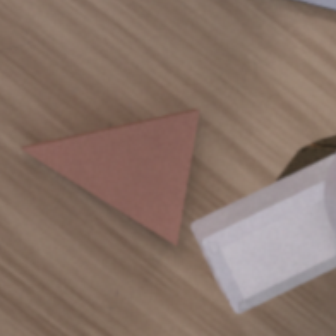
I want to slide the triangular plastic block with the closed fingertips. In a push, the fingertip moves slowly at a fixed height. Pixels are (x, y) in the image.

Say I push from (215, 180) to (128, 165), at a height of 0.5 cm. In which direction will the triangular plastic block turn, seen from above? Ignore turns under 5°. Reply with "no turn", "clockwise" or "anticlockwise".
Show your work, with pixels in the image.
In the image, it goes mostly left.
The center of mass is at (131, 166).
The push's line passes through the center of mass.
Pushing left, through the center of mass, slides it with almost no turn.
Answer: no turn
